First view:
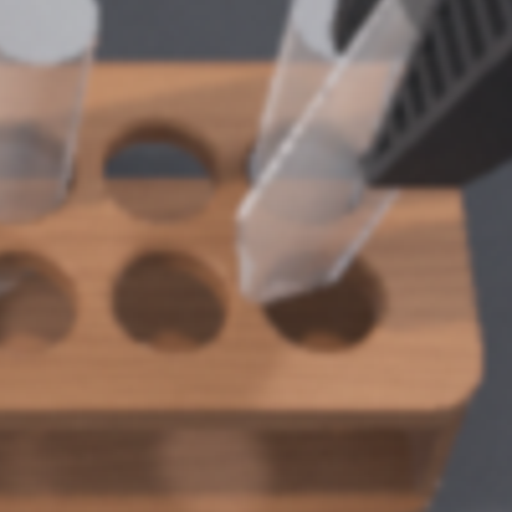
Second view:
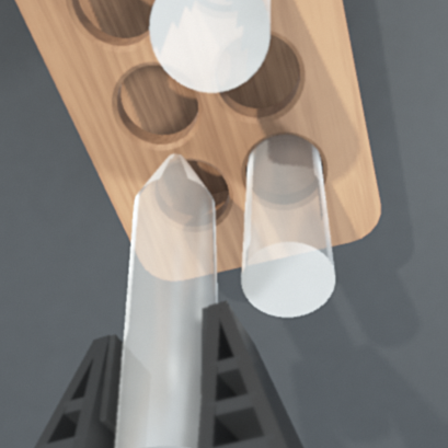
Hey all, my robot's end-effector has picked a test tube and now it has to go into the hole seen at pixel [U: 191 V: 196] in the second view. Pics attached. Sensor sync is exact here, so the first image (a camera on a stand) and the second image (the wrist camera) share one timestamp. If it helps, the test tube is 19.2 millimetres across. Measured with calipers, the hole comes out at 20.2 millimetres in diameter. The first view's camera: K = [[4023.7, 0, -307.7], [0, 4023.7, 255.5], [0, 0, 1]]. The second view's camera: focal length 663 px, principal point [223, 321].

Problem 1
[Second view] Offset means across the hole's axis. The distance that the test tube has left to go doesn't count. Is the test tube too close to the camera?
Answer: Yes.
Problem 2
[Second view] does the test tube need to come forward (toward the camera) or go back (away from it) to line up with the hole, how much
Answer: back, 10.3 mm
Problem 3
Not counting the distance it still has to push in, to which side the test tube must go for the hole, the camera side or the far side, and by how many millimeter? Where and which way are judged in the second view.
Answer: To the far side, 10.3 mm.
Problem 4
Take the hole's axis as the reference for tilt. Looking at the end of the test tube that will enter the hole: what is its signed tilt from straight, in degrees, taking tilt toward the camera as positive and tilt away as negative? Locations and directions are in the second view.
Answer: 10.8°
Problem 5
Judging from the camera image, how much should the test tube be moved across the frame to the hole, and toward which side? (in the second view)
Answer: 5.8 mm toward the right
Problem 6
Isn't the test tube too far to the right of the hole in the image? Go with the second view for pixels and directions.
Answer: No
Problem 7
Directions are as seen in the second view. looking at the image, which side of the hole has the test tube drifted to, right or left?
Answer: left
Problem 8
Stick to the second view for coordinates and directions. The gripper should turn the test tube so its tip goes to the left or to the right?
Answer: So the tip goes to the right.
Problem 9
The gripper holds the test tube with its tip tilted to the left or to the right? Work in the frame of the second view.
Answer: The tip is tilted to the left.
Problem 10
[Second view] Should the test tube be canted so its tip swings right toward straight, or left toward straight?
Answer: Right
